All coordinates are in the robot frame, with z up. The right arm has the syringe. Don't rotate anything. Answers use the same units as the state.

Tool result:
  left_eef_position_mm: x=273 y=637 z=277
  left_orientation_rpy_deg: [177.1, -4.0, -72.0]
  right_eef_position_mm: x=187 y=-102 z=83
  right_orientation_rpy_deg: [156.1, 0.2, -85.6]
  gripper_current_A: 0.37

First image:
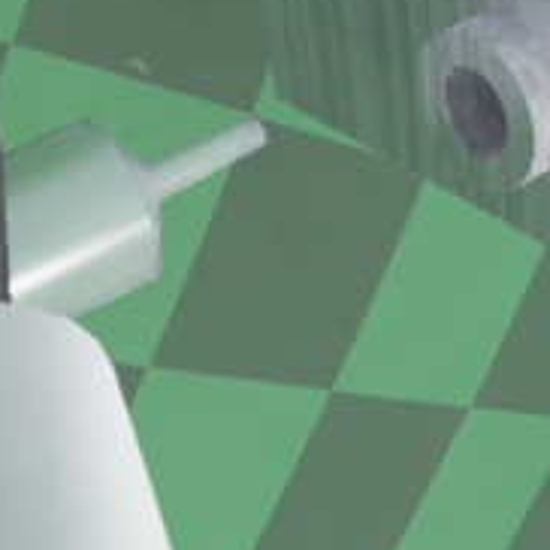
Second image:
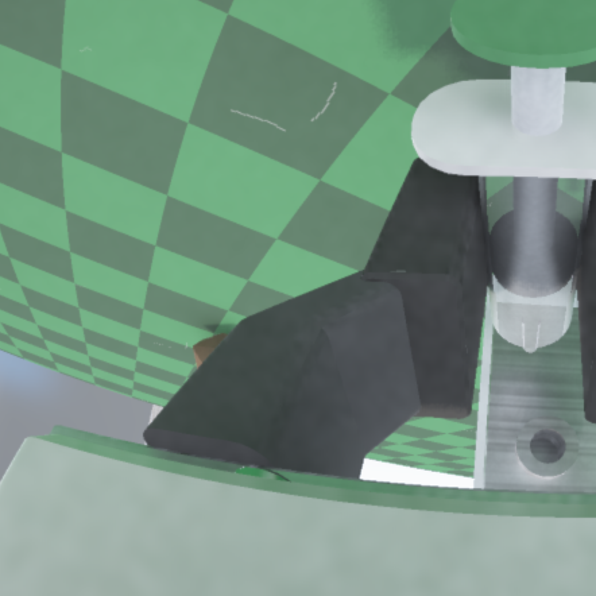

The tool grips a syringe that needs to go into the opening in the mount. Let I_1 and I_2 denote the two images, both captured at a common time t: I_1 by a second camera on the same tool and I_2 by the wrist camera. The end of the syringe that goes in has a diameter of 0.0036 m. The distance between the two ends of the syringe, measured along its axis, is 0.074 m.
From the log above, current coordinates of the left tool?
x=273 y=637 z=277
